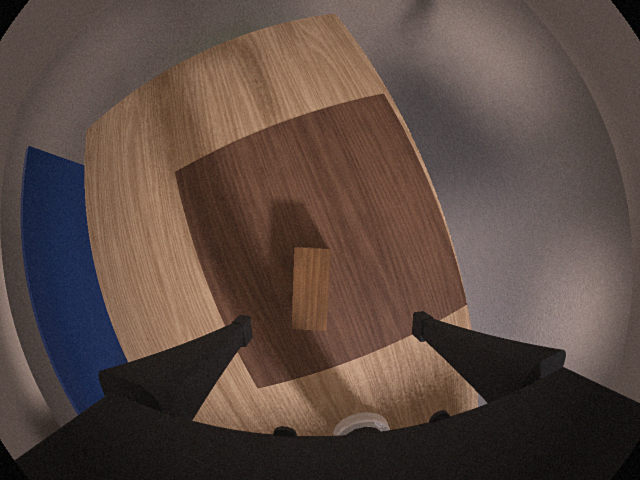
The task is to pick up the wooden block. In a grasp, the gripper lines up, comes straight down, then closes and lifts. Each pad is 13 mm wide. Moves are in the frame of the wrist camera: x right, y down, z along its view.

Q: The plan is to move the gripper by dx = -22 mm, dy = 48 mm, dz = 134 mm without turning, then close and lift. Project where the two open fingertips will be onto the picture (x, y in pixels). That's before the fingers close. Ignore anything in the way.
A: [267, 324] and [350, 324]

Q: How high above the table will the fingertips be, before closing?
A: 21 mm

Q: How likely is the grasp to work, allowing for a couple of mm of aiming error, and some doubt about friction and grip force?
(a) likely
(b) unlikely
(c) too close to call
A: a

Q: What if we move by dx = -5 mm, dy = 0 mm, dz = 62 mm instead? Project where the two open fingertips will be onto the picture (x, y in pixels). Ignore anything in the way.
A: [266, 302] and [381, 300]

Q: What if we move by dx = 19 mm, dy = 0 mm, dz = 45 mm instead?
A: [290, 308] and [413, 303]

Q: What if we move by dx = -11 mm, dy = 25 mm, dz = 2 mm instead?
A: [240, 358] and [392, 357]

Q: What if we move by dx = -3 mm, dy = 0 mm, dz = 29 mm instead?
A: [259, 313] and [394, 310]
